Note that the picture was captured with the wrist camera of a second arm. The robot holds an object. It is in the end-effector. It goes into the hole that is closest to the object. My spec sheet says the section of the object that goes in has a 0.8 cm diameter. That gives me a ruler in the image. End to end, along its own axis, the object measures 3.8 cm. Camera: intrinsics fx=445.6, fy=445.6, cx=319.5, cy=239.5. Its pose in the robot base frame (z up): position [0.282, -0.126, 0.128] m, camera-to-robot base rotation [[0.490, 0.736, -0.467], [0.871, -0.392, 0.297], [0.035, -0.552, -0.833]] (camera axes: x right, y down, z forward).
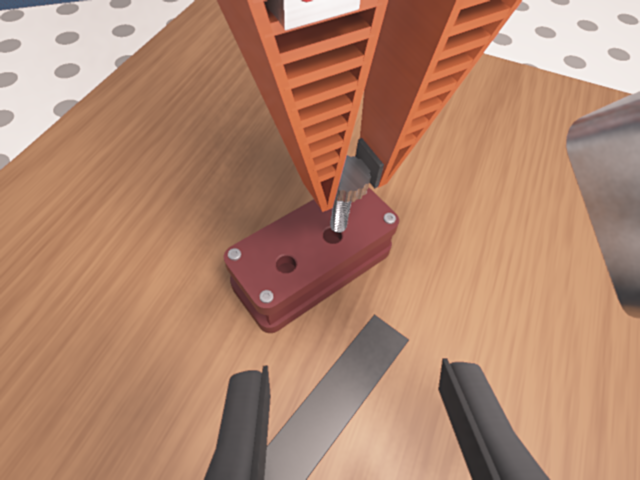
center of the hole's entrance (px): (332, 234)
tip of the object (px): (338, 225)
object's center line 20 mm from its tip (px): (342, 200)
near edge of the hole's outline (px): (331, 242)
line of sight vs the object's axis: 34 deg
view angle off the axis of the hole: 34 deg
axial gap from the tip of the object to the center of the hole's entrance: 7.5 mm
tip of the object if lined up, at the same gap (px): (333, 225)
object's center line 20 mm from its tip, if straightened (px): (341, 199)
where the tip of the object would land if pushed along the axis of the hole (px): (337, 234)
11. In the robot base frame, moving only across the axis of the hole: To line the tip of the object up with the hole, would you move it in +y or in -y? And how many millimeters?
2.2 mm -y
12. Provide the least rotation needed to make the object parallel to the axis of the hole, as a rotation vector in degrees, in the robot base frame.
[0, -2, 0]
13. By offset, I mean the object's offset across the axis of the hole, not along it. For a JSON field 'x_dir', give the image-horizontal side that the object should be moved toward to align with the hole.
left
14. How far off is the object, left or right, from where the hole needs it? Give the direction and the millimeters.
2.3 mm right
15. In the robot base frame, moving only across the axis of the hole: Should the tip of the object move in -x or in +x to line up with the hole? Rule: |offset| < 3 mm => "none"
none
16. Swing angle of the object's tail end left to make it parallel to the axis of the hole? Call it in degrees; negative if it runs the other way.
1
